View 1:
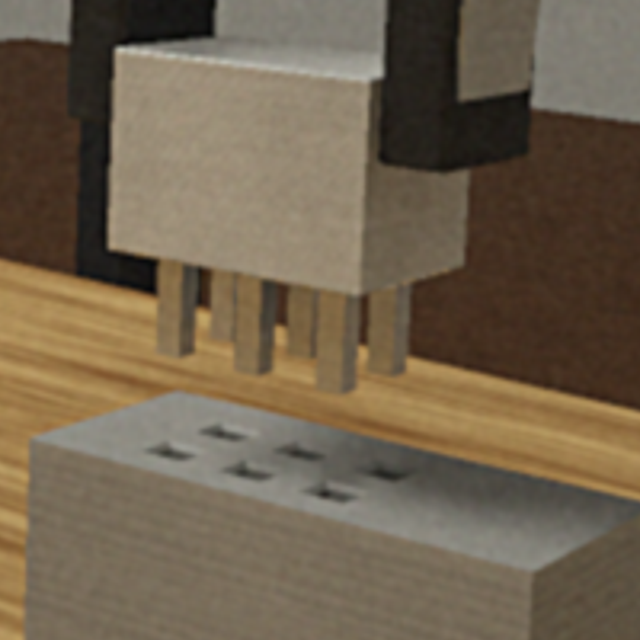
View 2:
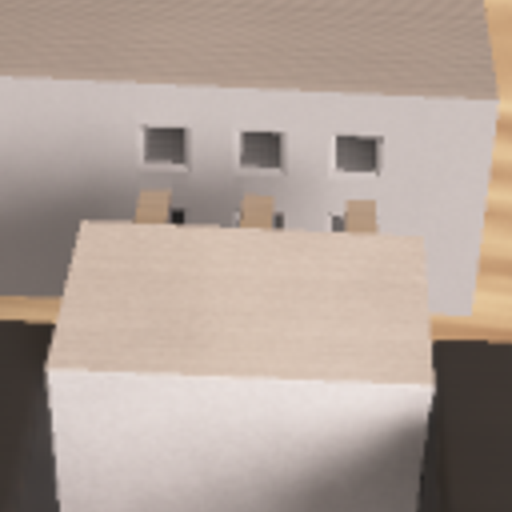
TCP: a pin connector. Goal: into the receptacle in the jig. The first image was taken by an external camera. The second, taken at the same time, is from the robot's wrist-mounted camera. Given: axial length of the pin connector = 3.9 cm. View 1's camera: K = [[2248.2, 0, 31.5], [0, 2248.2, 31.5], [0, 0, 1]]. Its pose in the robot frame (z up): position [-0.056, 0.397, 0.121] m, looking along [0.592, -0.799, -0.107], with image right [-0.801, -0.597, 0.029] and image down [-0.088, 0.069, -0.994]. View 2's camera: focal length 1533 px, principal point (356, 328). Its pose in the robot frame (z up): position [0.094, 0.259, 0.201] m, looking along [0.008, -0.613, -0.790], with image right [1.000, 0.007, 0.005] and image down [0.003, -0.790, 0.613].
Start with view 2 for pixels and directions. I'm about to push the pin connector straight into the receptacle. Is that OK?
Yes. It's lined up and straight, so guide it straight in.
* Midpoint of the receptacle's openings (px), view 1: (279, 460)
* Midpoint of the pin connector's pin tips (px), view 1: (279, 363)
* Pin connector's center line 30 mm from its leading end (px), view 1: (290, 129)
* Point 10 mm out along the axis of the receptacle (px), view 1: (282, 384)
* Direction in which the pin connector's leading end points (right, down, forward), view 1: [-0.03, 0.99, 0.11]
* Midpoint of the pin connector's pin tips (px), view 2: (257, 249)
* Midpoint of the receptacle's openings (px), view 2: (258, 193)
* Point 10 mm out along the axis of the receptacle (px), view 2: (255, 238)
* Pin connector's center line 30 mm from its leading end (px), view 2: (244, 414)
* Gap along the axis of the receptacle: 12.7 mm
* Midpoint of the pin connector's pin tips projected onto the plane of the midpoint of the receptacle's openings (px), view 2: (262, 192)
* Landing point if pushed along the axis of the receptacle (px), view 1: (275, 460)
